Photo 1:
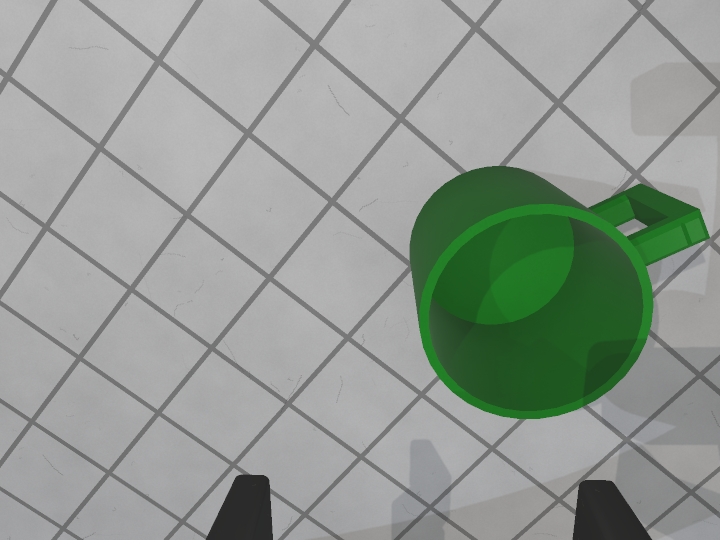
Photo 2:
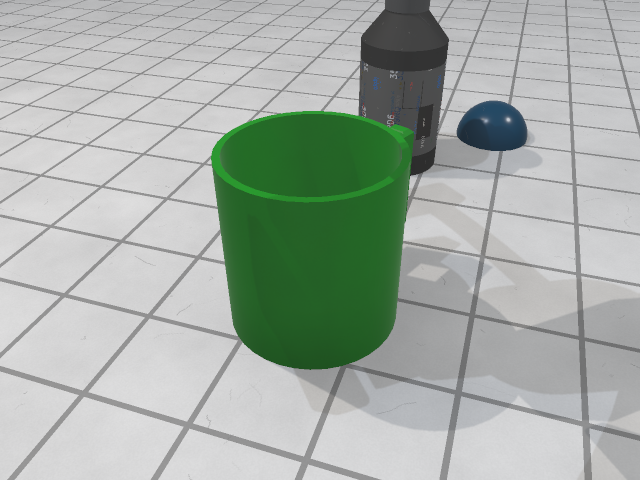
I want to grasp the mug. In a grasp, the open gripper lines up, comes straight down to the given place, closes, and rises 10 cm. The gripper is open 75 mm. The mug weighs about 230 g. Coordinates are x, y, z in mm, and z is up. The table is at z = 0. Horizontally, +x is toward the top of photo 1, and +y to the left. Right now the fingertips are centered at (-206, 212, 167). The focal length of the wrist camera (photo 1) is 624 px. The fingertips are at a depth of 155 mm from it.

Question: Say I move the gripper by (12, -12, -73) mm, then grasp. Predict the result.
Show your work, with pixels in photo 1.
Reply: Open fingertips: (338, 346) and (552, 348)
Their height above the table: 95 mm
Way in: clear.
Between the pads: nothing. They close 7 mm short of it.
Answer: The fingers miss it, and close on air.

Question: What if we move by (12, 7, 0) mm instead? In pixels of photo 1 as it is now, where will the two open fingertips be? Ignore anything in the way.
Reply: (240, 473) and (550, 478)

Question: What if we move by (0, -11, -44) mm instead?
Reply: (329, 420) and (568, 422)

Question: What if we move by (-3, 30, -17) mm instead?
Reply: (174, 477) and (444, 482)
